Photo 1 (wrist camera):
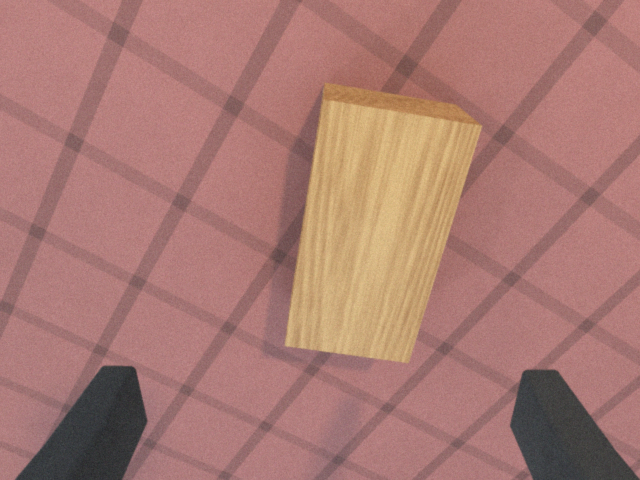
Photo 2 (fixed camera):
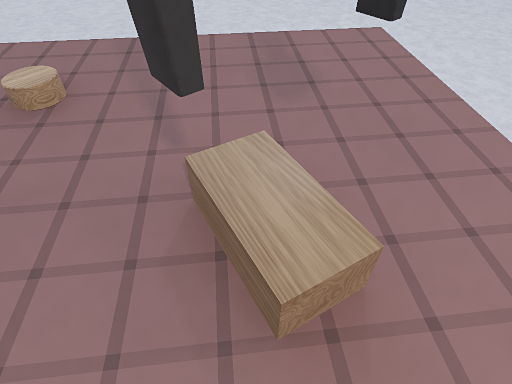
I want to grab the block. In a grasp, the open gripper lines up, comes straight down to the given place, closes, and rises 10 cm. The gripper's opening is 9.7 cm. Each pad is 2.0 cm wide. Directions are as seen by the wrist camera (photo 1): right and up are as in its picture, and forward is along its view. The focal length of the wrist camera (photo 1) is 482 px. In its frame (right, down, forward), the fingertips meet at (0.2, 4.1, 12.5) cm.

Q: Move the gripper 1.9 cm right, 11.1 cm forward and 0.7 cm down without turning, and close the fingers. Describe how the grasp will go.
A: It slips out as the fingers close.

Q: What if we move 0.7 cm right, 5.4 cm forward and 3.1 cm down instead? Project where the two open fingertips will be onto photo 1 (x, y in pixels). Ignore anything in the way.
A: (213, 431) and (473, 434)

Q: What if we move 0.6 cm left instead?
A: (120, 396) and (494, 400)
